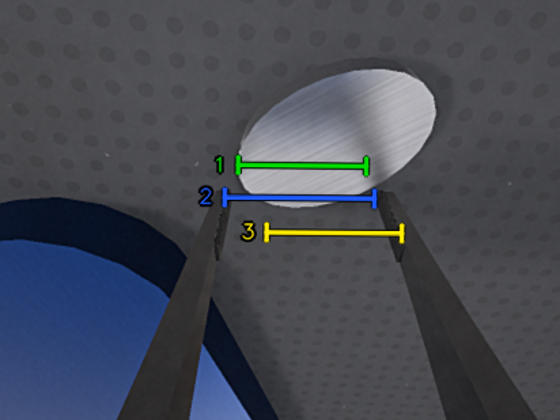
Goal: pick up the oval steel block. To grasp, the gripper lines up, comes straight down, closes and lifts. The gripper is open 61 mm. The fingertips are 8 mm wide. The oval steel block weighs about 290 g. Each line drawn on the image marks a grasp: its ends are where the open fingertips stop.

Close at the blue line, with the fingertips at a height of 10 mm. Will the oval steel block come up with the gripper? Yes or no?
No
